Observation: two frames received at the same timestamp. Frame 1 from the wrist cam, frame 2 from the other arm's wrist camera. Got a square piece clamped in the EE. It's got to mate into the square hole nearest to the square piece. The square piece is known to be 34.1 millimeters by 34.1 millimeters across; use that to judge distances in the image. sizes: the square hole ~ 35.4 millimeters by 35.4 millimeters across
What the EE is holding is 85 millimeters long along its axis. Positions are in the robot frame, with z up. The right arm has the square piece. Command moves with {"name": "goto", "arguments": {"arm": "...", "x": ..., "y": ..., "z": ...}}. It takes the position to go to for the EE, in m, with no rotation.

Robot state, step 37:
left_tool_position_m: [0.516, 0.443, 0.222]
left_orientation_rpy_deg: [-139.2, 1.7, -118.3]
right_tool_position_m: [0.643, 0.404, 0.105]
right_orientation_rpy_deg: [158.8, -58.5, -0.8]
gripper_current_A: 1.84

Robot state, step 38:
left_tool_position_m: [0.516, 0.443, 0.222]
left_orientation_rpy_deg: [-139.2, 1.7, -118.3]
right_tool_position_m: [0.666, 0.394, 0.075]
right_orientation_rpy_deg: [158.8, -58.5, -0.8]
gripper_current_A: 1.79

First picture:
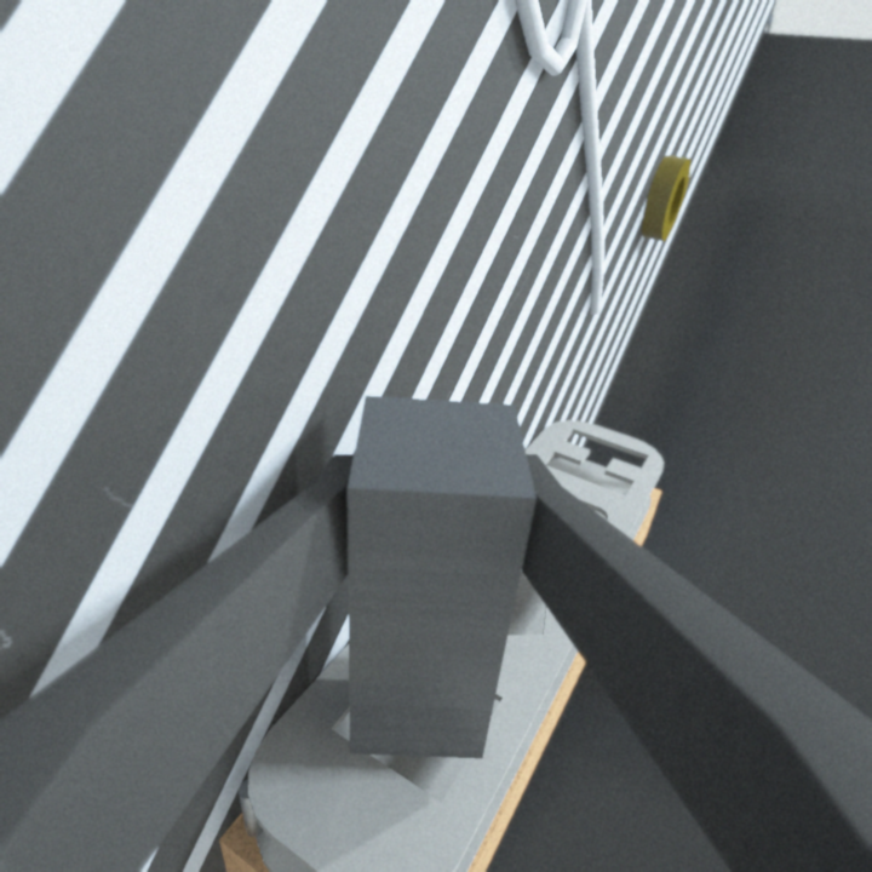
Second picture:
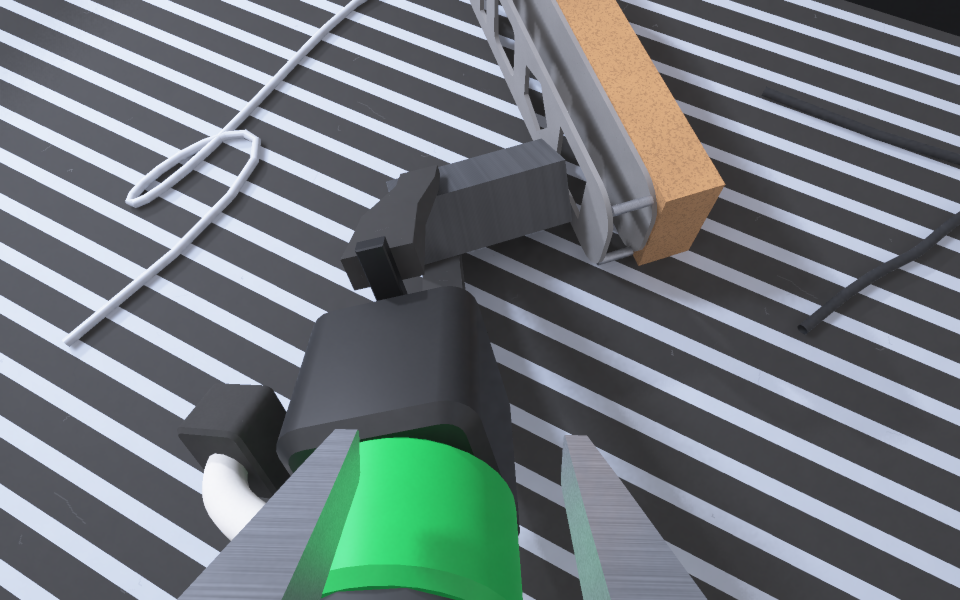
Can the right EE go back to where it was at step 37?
{"name": "goto", "arguments": {"arm": "right", "x": 0.643, "y": 0.404, "z": 0.105}}
